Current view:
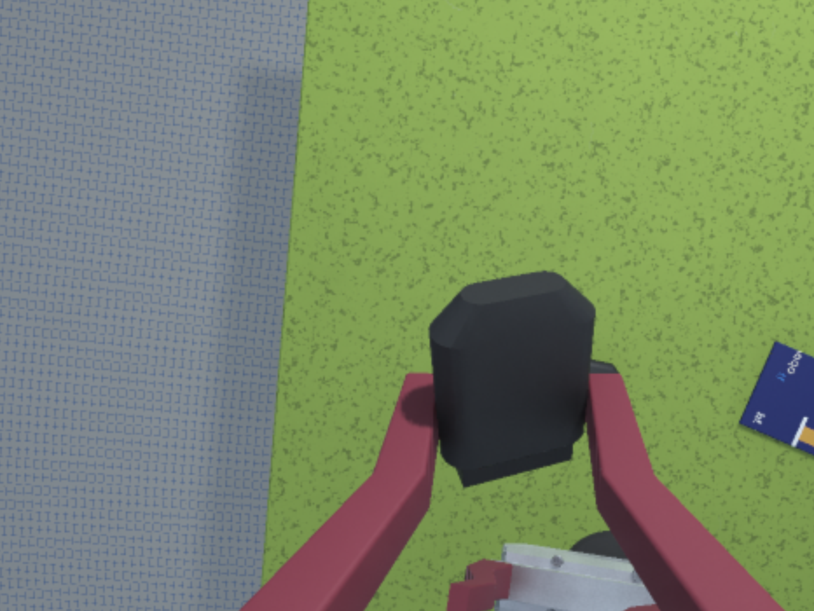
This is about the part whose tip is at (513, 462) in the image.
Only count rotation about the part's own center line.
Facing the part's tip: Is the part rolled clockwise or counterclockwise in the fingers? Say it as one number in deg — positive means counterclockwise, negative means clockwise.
-20

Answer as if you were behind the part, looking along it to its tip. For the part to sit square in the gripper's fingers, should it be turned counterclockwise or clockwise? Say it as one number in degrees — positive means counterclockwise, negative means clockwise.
-20
